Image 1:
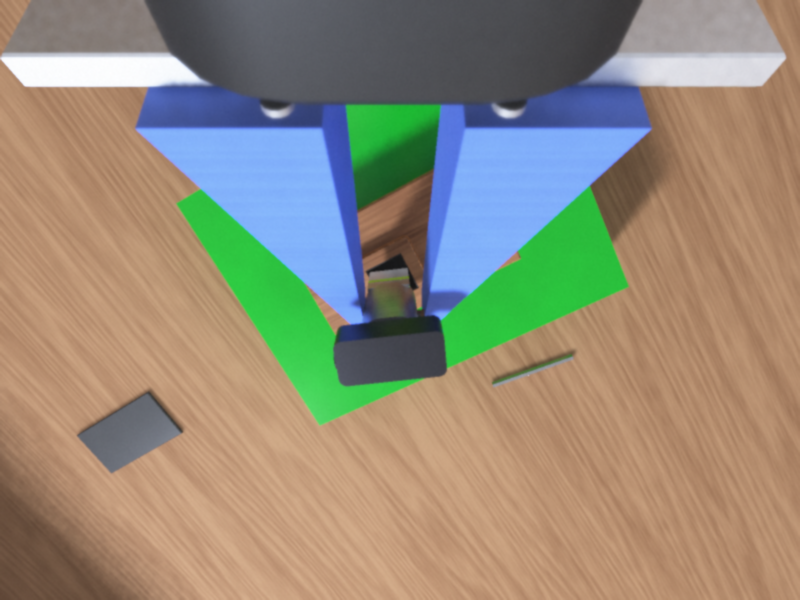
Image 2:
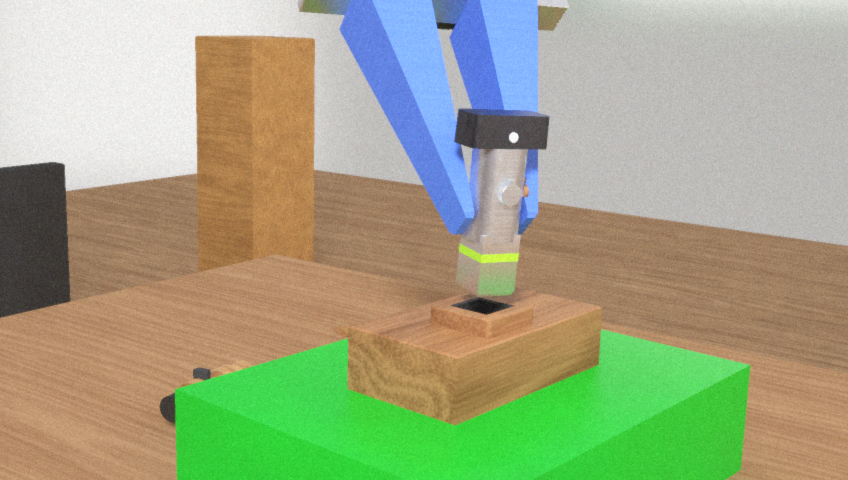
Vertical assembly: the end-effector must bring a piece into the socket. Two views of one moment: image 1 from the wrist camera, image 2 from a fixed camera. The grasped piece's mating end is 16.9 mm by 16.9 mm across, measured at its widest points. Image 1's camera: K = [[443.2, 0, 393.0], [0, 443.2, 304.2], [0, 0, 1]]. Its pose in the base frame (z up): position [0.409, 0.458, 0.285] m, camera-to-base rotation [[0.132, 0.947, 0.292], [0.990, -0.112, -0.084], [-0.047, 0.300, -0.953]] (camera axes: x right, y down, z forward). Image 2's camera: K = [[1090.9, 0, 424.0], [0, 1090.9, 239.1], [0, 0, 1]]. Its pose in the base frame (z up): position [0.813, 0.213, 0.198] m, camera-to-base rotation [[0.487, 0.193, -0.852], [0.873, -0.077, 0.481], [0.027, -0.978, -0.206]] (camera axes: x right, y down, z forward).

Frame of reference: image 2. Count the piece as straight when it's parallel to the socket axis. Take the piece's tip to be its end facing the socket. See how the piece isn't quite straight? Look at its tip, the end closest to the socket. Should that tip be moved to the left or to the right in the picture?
Right

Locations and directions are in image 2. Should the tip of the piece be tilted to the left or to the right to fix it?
The tip should be tilted to the right.

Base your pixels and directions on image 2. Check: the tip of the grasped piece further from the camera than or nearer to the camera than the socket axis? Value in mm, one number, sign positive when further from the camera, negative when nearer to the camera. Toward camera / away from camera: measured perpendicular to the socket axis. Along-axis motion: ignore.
-1.7

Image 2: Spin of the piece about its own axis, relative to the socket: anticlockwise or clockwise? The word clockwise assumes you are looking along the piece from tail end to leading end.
Clockwise

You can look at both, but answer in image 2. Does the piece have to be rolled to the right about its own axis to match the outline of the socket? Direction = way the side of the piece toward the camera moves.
Yes

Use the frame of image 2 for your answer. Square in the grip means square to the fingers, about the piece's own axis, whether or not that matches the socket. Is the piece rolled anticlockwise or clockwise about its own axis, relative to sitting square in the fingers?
Anticlockwise

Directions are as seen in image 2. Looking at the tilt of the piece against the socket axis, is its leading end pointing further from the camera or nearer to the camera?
Further

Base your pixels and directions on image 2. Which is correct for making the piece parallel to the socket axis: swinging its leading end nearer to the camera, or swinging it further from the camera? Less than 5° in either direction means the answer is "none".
none
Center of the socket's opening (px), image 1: (392, 279)
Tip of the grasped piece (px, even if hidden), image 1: (390, 286)
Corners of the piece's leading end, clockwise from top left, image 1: (372, 272), (405, 269), (409, 300), (376, 304)
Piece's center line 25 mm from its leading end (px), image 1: (390, 306)
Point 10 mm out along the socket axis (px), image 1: (391, 284)
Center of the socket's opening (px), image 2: (482, 305)
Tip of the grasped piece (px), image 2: (484, 290)
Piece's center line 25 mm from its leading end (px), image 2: (491, 229)
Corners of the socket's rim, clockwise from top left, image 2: (451, 305), (478, 297), (512, 305), (486, 314)
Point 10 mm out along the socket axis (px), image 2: (483, 281)
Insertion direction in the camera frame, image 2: [-0.03, 0.98, 0.21]
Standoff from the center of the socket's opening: 6.8 mm
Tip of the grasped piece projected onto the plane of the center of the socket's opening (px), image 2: (483, 306)
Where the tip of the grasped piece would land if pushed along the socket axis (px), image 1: (391, 283)
